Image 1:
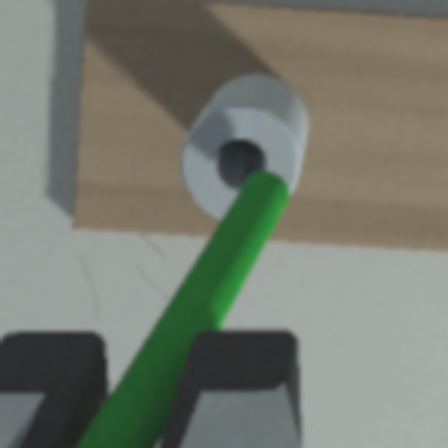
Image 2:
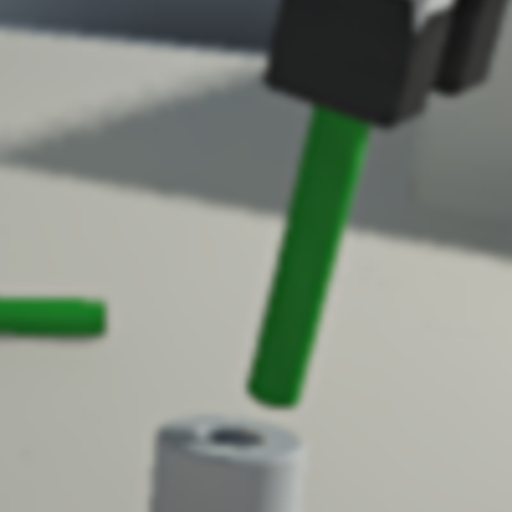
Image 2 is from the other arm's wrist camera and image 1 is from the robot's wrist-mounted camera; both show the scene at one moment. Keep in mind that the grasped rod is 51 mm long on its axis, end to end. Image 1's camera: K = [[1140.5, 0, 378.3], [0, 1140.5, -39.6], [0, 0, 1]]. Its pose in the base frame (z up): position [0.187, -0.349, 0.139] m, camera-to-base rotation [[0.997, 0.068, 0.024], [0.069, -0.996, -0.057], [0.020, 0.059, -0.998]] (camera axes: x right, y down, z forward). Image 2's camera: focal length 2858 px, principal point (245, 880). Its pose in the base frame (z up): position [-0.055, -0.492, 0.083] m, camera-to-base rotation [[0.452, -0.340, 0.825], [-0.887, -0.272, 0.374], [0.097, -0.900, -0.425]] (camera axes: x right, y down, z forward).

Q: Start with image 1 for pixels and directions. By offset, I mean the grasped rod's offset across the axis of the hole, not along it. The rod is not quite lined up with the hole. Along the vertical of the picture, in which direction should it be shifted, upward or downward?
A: Upward
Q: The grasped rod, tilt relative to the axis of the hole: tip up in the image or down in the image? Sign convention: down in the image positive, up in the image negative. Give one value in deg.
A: -12
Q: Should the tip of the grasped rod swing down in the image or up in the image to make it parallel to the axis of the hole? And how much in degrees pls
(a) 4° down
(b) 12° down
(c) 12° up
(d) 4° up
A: b
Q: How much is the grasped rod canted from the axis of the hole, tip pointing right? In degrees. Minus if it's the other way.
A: 11
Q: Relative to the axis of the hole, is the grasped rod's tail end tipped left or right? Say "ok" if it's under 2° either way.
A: Left
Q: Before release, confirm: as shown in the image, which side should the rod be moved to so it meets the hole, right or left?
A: Left
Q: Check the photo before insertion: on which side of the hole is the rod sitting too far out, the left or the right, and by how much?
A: The right, 3.4 mm
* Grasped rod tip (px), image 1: (266, 192)
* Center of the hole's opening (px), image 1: (239, 163)
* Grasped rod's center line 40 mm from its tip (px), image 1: (133, 420)
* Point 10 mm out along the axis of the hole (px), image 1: (230, 185)
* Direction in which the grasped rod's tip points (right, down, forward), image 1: [0.17, -0.26, 0.95]
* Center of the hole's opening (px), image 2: (231, 436)
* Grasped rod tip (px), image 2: (273, 394)
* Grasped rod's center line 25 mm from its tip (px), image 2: (334, 148)
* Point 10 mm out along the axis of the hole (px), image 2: (241, 329)
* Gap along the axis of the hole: 3.8 mm
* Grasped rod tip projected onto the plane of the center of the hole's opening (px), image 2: (268, 433)
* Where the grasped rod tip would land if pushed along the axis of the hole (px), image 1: (269, 183)
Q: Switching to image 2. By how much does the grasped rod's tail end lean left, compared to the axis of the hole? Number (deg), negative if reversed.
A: -7
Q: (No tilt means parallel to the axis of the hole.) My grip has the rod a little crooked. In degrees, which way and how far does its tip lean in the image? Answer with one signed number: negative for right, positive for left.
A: 7°
